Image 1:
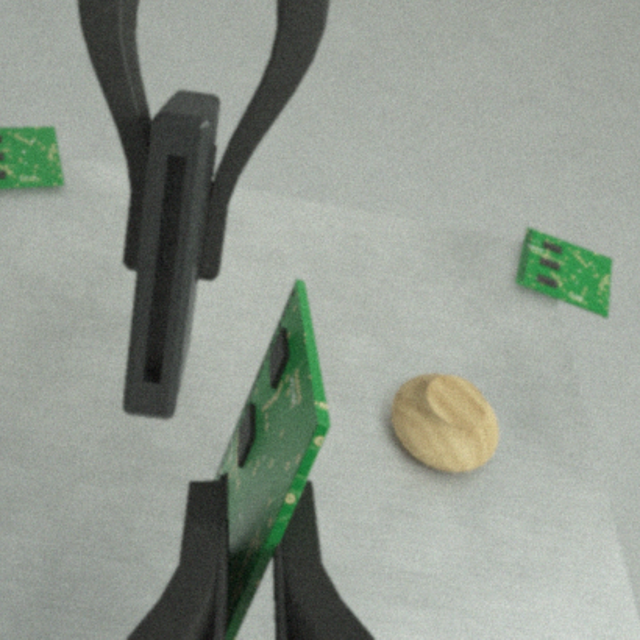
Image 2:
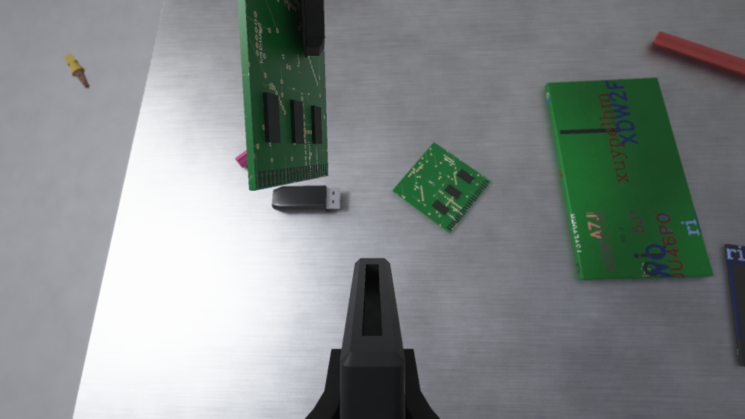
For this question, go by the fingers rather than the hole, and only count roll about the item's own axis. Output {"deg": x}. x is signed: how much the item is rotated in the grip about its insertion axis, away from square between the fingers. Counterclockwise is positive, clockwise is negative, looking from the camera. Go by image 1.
{"deg": -20.4}

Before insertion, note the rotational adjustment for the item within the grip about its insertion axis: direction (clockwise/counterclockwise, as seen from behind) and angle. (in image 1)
Counterclockwise, 20.4°

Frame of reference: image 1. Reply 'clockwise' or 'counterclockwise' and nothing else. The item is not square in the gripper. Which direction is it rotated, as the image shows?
clockwise

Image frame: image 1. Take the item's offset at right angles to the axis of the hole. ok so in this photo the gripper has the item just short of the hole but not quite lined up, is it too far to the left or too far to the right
too far to the right

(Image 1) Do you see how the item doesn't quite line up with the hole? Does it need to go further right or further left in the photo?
It needs to go further left.

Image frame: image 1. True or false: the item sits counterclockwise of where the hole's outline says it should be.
False.

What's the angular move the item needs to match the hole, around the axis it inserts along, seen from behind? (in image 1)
12.8 degrees counterclockwise

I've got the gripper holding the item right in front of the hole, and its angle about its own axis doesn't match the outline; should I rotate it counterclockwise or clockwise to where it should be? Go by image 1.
Rotate it 12.8° counterclockwise.

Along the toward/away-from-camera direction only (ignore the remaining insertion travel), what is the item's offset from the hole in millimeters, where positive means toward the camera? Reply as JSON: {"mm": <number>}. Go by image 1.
{"mm": -10}
